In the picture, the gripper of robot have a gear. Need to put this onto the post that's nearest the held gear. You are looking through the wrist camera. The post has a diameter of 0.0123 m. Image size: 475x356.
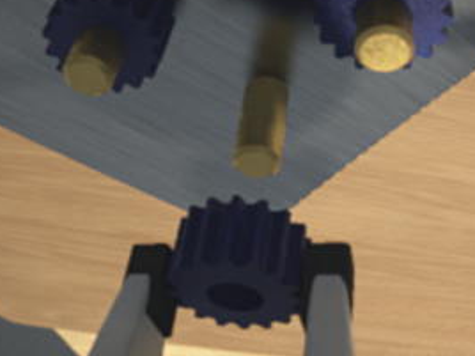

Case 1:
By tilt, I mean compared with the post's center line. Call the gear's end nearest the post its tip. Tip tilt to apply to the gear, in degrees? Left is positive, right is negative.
+2°
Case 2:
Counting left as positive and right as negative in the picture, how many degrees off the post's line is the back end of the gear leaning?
2°
